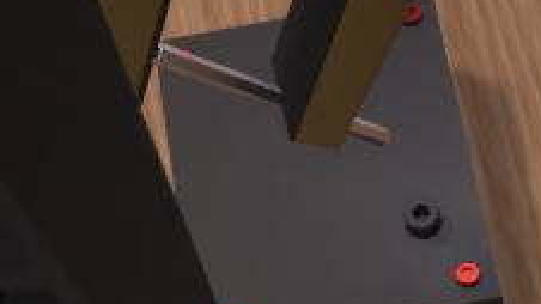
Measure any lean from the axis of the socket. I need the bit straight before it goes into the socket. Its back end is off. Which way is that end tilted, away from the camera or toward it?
Toward the camera.
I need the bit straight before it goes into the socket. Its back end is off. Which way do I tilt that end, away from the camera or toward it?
Away from the camera.
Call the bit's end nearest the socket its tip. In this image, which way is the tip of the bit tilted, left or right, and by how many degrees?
Right, 31.2 degrees
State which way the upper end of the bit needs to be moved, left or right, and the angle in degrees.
Right, 31.2 degrees
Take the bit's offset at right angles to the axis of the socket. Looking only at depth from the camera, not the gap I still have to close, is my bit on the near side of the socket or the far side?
It's on the far side.
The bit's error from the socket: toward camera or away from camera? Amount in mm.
Away from camera, 6.1 mm.
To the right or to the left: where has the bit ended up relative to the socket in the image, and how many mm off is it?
To the left, 3.7 mm
